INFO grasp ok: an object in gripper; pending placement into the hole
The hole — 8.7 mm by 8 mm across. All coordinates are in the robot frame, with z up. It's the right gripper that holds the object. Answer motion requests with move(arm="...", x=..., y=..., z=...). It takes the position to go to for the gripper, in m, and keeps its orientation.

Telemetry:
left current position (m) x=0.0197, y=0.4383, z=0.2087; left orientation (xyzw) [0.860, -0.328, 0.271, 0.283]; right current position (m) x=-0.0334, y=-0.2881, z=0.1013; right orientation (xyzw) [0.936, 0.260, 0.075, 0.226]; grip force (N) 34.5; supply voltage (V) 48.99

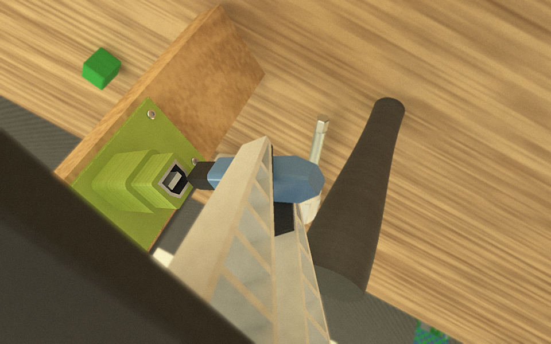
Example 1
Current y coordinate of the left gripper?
0.4383 m
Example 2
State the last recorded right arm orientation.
[0.936, 0.260, 0.075, 0.226]
